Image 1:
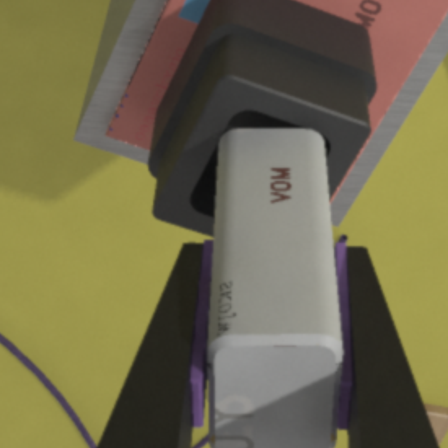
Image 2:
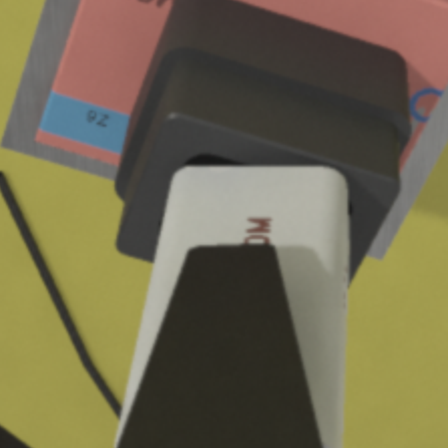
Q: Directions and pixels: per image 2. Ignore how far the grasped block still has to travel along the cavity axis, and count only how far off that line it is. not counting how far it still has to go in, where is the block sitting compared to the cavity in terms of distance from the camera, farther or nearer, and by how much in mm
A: nearer, 2.1 mm

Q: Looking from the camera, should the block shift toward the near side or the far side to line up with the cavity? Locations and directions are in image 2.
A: Far side

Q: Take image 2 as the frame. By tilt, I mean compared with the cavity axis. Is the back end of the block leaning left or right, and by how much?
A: Left, 2°

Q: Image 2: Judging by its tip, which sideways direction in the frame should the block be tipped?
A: Left

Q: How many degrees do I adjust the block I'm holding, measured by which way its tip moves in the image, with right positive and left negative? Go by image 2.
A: -2°

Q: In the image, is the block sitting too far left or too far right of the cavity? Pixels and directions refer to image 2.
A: Right

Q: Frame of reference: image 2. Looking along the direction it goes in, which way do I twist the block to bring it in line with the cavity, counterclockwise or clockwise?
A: Twist it 23° clockwise.

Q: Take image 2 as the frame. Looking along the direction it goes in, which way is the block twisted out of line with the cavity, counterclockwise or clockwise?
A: It's twisted 23° counterclockwise out of line.
